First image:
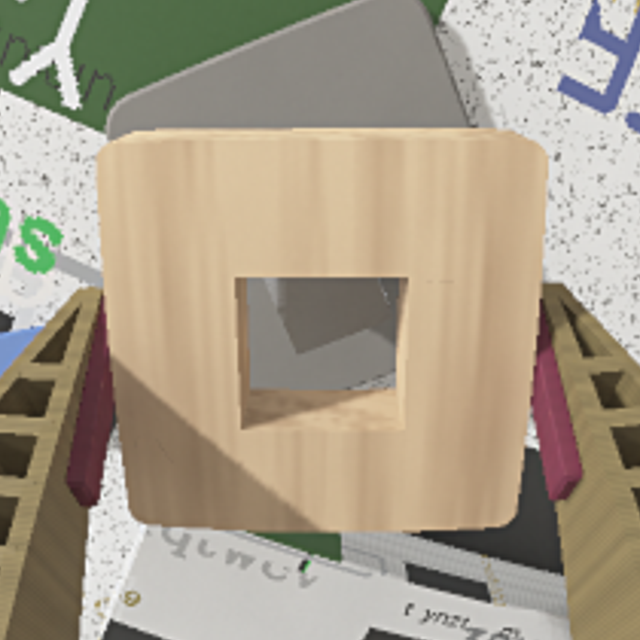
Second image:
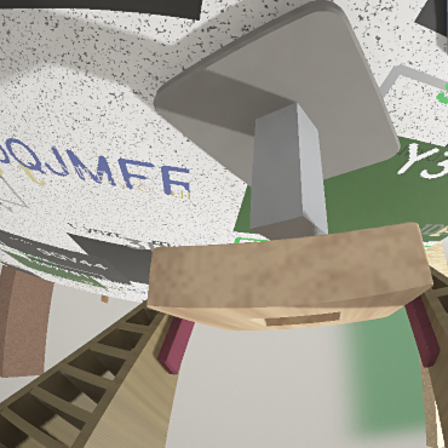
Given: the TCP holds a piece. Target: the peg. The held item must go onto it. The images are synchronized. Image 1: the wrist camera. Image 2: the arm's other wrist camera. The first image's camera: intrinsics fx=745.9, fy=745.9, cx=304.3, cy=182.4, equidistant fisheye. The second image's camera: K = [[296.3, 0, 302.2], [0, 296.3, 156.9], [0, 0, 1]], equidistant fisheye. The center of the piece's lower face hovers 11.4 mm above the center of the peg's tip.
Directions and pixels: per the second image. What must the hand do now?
Twist the piece 21.5 deg anticlockwise, as seen from its tail end. Then slide it straight on.
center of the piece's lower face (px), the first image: x=322, y=322
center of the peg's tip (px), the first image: x=326, y=291
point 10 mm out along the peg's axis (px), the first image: x=328, y=315
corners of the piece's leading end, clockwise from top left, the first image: x=122, y=130, x=523, y=128, x=497, y=480, x=149, y=478
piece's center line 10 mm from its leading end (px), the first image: x=322, y=353
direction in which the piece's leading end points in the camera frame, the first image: [0.03, -0.18, 0.98]
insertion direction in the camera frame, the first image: [0.00, -0.16, 0.99]
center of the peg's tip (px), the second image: x=290, y=232
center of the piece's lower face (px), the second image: x=294, y=275
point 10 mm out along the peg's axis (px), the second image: x=291, y=270
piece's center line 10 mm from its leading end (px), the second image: x=297, y=315
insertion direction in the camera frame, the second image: [-0.05, -0.81, 0.59]
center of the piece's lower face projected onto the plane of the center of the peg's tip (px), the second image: x=293, y=231
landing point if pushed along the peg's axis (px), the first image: x=321, y=295
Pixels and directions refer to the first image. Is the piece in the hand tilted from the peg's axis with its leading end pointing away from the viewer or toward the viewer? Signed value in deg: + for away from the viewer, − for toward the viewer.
-0.9
